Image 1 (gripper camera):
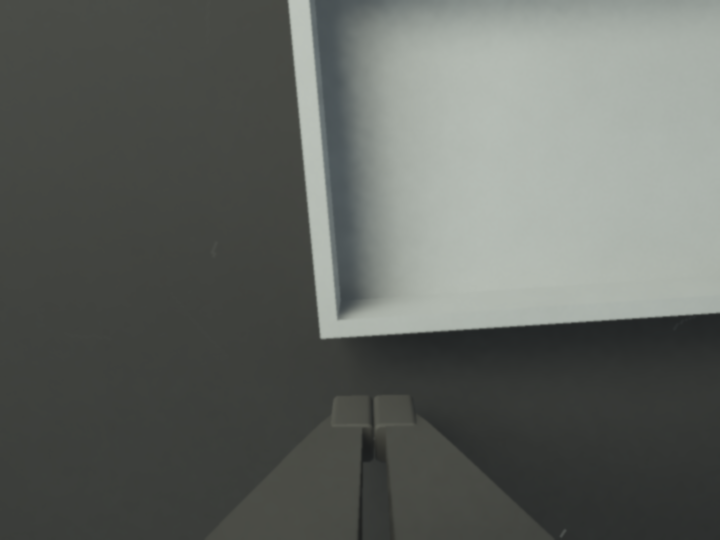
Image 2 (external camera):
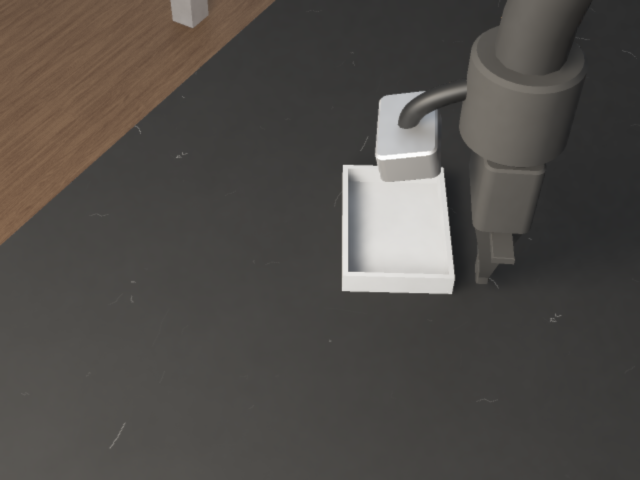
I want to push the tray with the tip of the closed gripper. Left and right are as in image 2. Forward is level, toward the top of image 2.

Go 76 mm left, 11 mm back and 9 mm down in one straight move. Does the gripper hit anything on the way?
Yes.
